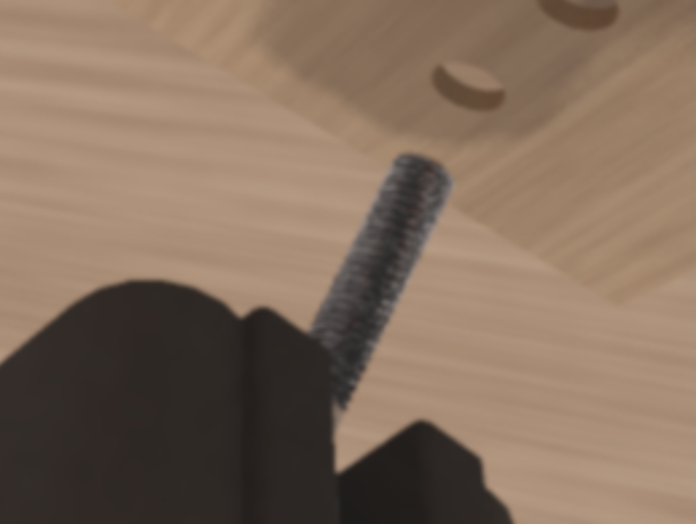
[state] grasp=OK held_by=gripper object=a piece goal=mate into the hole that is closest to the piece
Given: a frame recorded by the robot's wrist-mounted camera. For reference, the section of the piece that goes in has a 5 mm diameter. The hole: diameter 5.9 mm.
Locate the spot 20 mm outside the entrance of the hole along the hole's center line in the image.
[377, 308]
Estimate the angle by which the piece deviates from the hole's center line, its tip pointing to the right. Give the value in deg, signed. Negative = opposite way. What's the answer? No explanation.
+3
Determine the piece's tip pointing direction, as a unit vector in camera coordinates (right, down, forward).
[0.43, -0.80, 0.43]
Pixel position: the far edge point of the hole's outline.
[459, 106]
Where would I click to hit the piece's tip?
[424, 171]
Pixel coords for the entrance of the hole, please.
[467, 87]
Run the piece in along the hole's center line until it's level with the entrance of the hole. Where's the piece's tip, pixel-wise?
[461, 83]
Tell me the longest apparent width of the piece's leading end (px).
66 px
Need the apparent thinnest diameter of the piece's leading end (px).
32 px
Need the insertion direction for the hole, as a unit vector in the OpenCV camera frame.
[0.37, -0.81, 0.45]
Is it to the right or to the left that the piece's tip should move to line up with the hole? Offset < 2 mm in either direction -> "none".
none
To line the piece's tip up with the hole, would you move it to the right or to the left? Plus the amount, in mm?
Right, 0.6 mm
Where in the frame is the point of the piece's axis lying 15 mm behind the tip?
[341, 340]
